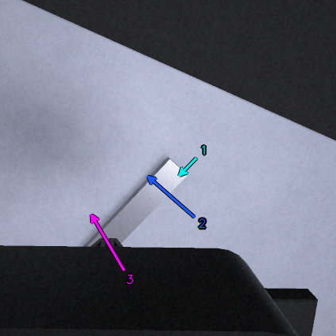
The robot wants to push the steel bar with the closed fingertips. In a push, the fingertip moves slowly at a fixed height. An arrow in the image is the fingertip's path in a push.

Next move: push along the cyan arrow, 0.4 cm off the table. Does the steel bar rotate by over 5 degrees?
No.
